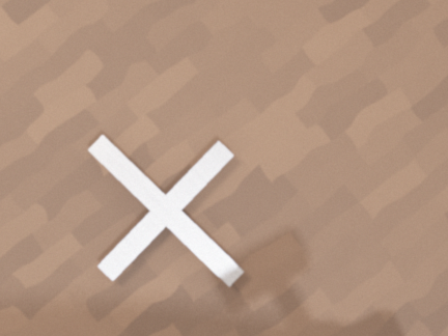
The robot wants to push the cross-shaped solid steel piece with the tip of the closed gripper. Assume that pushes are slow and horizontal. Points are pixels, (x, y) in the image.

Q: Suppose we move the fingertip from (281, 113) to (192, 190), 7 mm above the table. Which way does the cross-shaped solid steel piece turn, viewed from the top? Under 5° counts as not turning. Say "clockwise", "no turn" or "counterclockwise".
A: no turn
